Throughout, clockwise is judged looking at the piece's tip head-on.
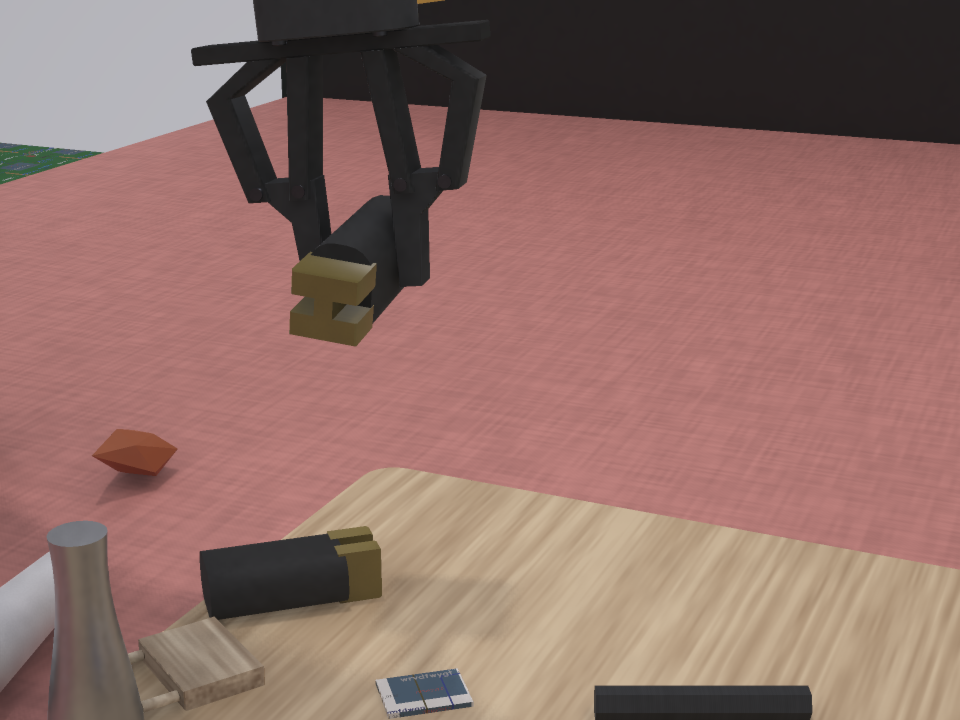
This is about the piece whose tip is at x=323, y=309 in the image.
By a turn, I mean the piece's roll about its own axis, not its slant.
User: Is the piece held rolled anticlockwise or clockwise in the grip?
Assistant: Clockwise
